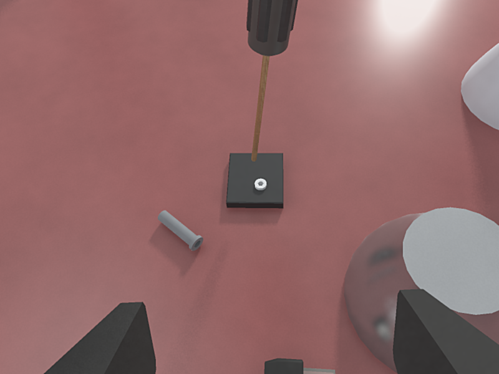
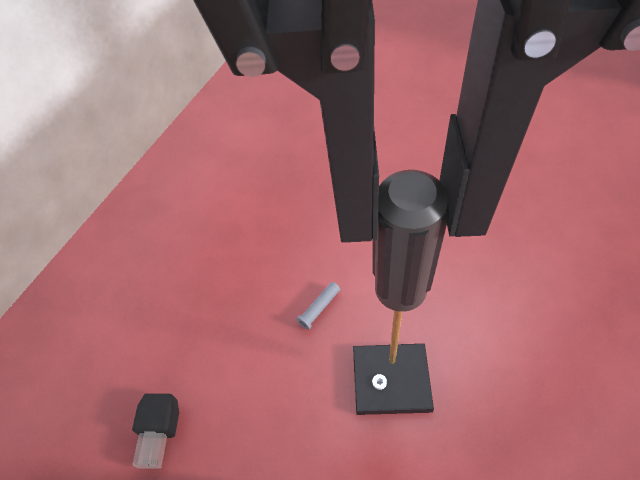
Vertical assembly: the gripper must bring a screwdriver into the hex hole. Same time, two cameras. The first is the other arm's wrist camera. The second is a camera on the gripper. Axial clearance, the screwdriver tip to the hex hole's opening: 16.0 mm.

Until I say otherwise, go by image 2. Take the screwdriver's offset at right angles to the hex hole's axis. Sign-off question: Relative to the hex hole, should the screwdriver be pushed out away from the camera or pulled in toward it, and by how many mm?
In toward the camera, 4.6 mm
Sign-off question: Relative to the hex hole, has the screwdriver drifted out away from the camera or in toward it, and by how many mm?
Out away from the camera, 4.6 mm
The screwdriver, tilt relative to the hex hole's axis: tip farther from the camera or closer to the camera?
Farther
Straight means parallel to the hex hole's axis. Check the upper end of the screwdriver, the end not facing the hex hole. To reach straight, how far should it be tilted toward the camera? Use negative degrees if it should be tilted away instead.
-6°
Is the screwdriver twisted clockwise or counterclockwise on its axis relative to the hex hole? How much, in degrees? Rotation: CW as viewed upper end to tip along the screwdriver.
Hard to tell from this view: somewhere between 14° clockwise and 25° counterclockwise. I'd look again from closer, or from another side.
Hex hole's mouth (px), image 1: (260, 183)
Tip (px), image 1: (253, 159)
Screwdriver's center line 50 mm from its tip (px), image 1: (261, 99)
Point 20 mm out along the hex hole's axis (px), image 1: (259, 163)
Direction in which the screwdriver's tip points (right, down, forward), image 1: [-0.06, 0.54, 0.84]
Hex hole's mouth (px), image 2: (379, 381)
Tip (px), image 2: (392, 361)
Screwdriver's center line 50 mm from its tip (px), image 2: (396, 324)
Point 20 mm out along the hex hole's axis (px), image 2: (380, 365)
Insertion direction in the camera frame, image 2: [0.07, 0.58, 0.81]
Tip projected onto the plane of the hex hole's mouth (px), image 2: (390, 373)
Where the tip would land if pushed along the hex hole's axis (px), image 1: (254, 175)
